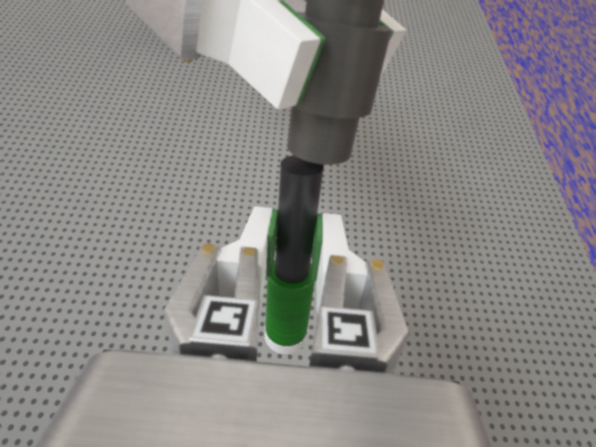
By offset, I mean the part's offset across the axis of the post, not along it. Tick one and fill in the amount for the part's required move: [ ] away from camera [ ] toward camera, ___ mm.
Toward camera, 4 mm
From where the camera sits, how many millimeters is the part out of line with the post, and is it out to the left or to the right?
6 mm, to the right
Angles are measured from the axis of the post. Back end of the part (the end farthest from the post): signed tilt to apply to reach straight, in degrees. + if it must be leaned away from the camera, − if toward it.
-3°
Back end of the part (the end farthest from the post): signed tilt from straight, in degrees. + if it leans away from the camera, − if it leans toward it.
3°
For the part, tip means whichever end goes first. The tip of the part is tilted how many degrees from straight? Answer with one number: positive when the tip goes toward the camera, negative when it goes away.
+3°
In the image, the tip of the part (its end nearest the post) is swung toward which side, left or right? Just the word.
left
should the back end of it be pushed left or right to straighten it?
left
